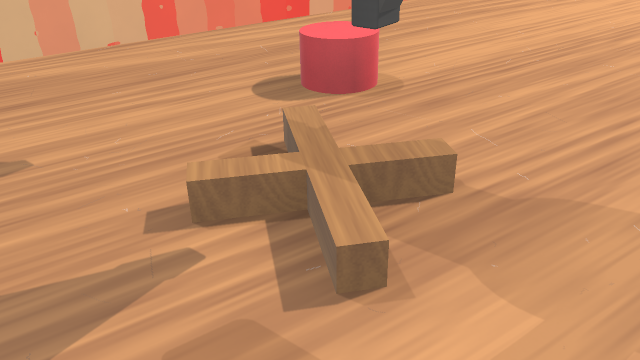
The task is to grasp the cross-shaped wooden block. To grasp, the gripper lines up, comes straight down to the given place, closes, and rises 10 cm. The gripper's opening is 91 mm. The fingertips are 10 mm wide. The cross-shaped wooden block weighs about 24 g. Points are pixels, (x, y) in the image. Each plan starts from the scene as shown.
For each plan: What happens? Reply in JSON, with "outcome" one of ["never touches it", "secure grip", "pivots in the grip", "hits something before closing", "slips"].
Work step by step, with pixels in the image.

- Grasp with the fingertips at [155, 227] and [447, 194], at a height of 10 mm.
Way in: clear.
The fingers overlap it by 6 mm from their tips.
Width at the pads: 15 mm
Once gripped, the pads press on it head-on.
Weight: about 24 g
Center of mass: [323, 178], 24 mm horizontally from the middle of where it's gripped
The pads can hold that.
Answer: {"outcome": "secure grip"}

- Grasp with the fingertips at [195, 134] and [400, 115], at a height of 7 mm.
Way in: clear.
The fingers overlap it by 9 mm from their tips.
Width at the pads: 13 mm
Once gripped, the pads press on it head-on.
Weight: about 24 g
Center of mass: [323, 178], 52 mm horizontally from the middle of where it's gripped
The pads can hold that.
Answer: {"outcome": "secure grip"}

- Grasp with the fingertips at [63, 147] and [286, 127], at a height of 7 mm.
Way in: a finger hits the cross-shaped wooden block at [289, 114].
Answer: {"outcome": "hits something before closing"}

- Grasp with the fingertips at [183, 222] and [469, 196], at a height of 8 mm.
Way in: clear.
The fingers overlap it by 7 mm from their tips.
Width at the pads: 13 mm
Once gripped, the pads press on it head-on.
Weight: about 24 g
Center of mass: [323, 178], 22 mm horizontally from the middle of where it's gripped
The pads can hold that.
Answer: {"outcome": "secure grip"}
